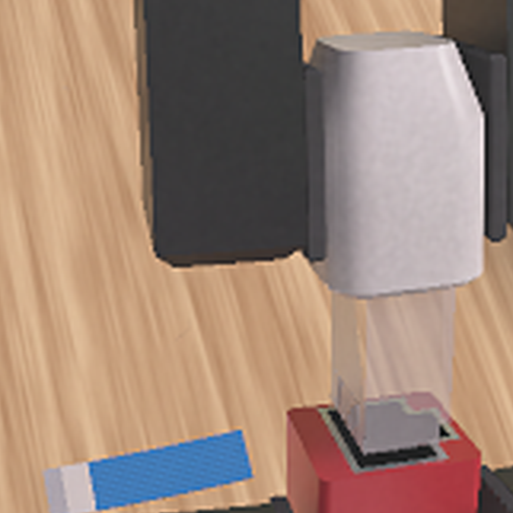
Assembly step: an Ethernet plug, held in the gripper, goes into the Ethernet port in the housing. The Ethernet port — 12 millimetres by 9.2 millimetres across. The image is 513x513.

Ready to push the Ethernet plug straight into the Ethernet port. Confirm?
Yes. It's lined up and straight, so guide it straight in.
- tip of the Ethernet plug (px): (382,422)
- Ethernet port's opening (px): (380,433)
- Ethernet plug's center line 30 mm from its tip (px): (384,90)
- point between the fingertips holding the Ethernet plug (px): (382,226)
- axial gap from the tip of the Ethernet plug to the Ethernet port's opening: 1.1 mm
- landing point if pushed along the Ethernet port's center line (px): (381,432)
